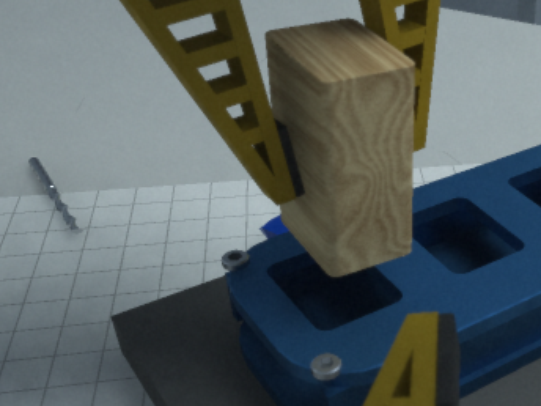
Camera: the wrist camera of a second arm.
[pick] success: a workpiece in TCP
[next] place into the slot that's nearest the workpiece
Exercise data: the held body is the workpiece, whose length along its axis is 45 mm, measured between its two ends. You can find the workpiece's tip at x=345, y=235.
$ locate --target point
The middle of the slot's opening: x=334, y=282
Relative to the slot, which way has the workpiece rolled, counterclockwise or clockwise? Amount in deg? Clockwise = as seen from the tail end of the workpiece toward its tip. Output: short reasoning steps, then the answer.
Across its tip, its midline runs from x=303, y=247 to x=385, y=223
Matched to the slot, that would run from x=304, y=248 to x=384, y=222
So it's rolled about 2° clockwise
Final answer: Clockwise, 2°
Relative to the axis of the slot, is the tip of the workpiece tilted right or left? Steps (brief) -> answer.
Tip at x=345, y=235
30 mm back along its center line: x=341, y=116
If it were straight, that would be at x=335, y=117
The difference has a component of 5.6 px right
At about 4.9 px/mm, that's 5.6 / 4.9 = 1.1 mm
Its tail end leans asin(1.1 / 30) = 2° that way, so its tip points left
Final answer: Left
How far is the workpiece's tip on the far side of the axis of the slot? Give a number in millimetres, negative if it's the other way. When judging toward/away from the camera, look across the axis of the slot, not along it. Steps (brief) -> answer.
Tip at x=345, y=235, slot at x=334, y=282
Gap along the axis ≈ 11.9 mm
Pushed straight in, it lands at x=349, y=276
Its miss has a component of 4.8 px away from the camera
Scale that way ≈ 2.59 px/mm
Offset = 4.8 / 2.59 = 1.9 mm
Final answer: 1.9
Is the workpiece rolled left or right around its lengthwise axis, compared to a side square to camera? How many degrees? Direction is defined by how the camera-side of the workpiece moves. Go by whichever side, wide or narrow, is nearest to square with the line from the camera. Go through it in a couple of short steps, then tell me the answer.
Across its tip, its midline runs from x=303, y=247 to x=385, y=223
Square to the camera, that would run from x=299, y=236 to x=390, y=234
So it's rolled about 26° right
Final answer: Right, 26°
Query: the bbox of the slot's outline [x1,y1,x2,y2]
[262, 237, 407, 334]
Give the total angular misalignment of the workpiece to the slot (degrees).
2°
